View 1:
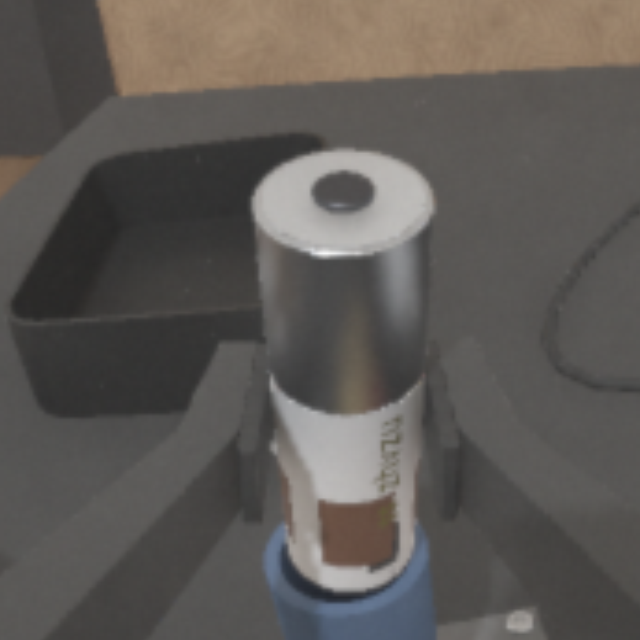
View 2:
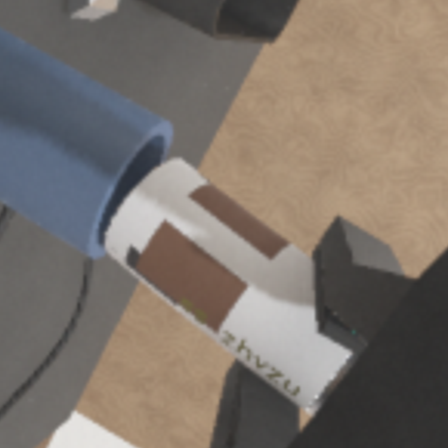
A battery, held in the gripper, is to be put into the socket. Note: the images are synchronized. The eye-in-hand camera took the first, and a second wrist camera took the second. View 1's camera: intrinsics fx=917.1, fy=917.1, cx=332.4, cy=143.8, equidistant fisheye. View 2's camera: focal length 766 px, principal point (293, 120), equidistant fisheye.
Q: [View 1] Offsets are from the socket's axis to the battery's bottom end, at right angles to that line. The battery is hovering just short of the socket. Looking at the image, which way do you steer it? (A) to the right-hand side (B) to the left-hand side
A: B

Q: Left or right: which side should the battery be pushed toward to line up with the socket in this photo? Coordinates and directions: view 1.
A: left

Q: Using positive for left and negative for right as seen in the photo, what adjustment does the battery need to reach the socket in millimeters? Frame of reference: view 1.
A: +1 mm

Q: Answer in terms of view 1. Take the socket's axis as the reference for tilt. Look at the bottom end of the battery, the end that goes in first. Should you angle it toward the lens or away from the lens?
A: toward

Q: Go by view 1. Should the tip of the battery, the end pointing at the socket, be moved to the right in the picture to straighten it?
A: Yes
